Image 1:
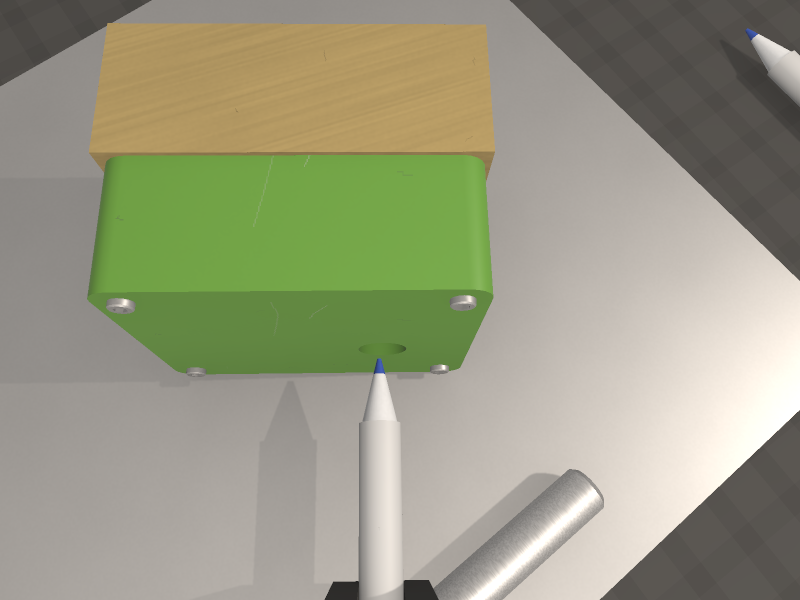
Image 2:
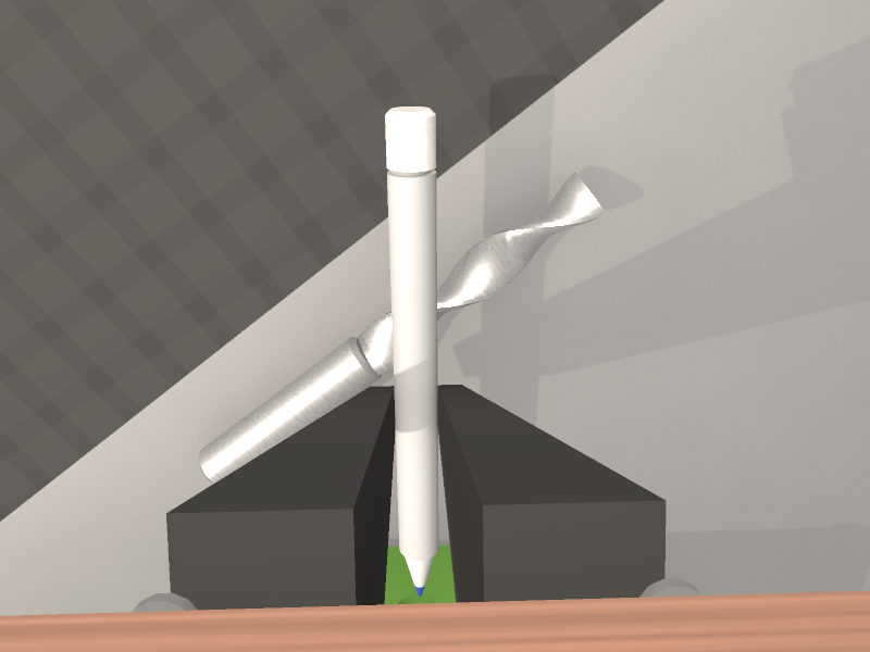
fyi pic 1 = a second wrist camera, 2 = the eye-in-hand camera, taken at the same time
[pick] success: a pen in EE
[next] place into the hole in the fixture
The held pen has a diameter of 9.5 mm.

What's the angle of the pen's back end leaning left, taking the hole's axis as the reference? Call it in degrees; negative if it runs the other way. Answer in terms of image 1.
0

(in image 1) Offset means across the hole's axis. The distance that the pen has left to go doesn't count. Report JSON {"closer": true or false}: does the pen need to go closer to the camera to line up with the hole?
{"closer": true}

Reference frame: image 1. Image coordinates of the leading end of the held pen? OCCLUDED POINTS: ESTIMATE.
[379, 358]

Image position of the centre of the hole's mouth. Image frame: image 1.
[382, 349]

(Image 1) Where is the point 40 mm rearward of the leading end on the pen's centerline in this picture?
[380, 538]

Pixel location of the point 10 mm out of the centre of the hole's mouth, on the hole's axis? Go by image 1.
[382, 392]

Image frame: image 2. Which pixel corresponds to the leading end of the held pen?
[420, 595]

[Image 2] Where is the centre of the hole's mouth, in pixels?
[417, 611]

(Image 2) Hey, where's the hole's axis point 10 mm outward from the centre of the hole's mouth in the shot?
[416, 579]

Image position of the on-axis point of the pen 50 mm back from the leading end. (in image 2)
[416, 422]

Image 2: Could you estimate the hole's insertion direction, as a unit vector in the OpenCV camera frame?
[0.01, 0.91, 0.41]

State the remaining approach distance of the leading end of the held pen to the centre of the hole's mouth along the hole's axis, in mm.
1.3 mm

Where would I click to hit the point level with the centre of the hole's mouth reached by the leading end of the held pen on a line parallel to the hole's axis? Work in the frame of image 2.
[420, 599]

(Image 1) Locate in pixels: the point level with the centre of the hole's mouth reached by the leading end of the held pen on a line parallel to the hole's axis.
[379, 353]
